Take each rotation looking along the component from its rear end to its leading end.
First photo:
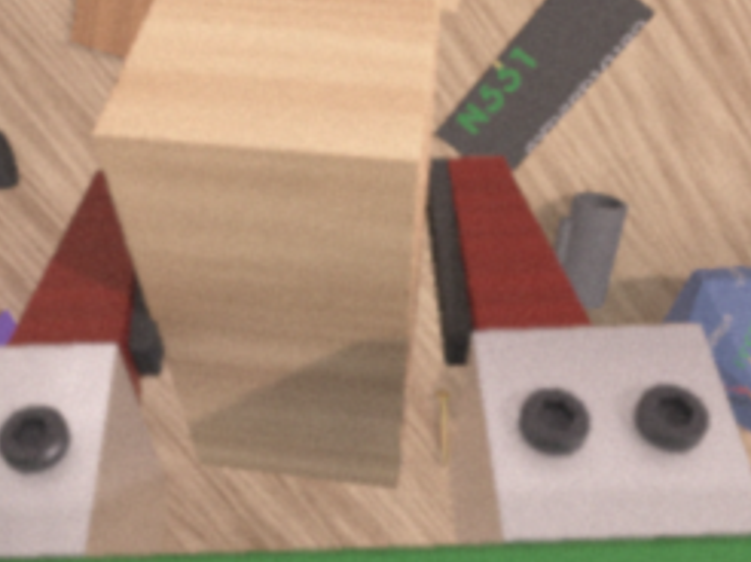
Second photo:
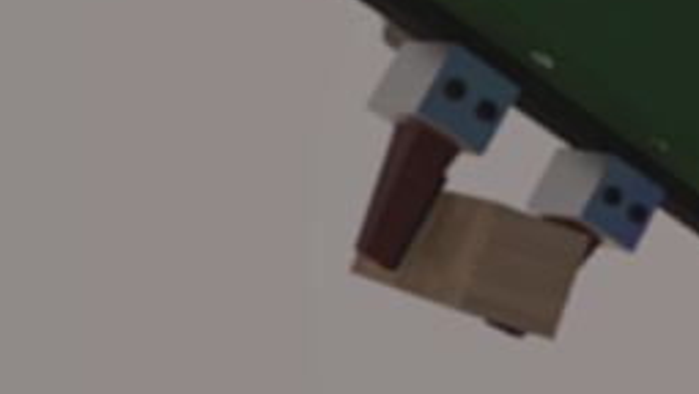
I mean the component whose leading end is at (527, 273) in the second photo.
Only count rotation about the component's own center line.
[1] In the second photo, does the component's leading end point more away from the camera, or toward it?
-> Toward
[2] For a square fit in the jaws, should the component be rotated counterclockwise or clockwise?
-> Counterclockwise
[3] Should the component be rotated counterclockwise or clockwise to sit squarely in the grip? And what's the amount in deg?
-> Counterclockwise, 10°
